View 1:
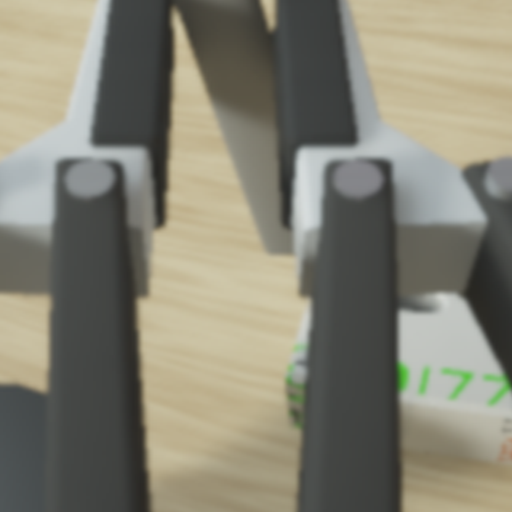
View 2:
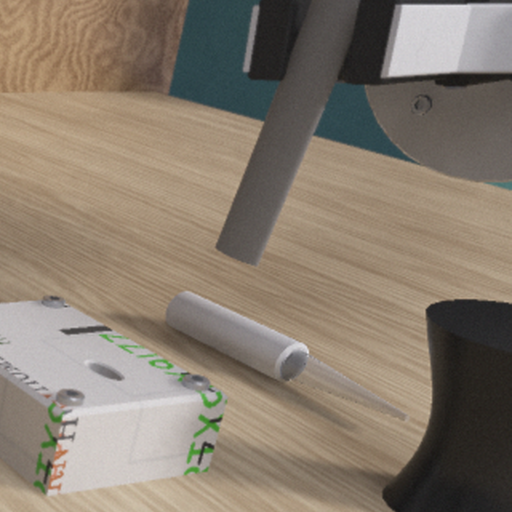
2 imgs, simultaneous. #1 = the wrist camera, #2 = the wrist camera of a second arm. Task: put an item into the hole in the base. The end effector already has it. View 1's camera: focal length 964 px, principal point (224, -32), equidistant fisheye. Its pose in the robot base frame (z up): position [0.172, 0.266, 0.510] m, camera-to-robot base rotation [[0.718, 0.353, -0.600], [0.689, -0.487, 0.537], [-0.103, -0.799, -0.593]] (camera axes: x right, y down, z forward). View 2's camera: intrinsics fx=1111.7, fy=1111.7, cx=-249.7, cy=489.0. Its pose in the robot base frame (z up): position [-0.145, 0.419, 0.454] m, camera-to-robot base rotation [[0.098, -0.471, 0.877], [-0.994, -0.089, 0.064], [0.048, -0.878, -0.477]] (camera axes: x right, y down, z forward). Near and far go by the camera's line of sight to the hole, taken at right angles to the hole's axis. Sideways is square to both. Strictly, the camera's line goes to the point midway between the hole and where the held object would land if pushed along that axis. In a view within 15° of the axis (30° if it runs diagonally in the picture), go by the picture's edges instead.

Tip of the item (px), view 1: (297, 245)
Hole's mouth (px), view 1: (412, 299)
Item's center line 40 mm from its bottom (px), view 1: (237, 61)
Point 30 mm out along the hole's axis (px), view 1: (420, 201)
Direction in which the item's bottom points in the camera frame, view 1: [0.25, 0.79, 0.56]
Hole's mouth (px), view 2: (104, 370)
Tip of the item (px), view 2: (236, 256)
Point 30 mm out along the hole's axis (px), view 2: (129, 249)
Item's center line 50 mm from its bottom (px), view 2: (332, 20)
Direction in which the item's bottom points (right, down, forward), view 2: [-0.12, 0.80, 0.58]
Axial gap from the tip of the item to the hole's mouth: 32.7 mm
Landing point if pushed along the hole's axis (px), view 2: (200, 391)
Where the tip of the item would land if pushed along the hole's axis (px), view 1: (305, 349)

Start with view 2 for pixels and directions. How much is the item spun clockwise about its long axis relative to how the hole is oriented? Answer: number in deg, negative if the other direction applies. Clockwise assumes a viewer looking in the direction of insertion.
-18

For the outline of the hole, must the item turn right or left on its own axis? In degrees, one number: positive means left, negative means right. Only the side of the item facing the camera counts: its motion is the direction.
18

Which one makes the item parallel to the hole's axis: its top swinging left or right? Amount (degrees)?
Left, 7°

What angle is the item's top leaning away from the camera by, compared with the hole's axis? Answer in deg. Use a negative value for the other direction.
-5

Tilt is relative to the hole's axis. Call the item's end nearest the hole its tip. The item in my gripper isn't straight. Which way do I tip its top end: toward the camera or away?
Away from the camera.

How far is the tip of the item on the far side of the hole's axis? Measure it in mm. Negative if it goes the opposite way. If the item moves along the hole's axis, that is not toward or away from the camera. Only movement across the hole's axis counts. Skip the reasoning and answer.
-2.4

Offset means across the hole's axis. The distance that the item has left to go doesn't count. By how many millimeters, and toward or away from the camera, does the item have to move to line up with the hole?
2.4 mm away from the camera.

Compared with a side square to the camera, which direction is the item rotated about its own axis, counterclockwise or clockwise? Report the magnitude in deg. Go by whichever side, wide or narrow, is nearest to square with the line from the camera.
Clockwise, 25°

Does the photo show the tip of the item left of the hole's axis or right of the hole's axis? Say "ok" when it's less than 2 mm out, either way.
Right

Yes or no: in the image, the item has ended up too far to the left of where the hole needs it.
No
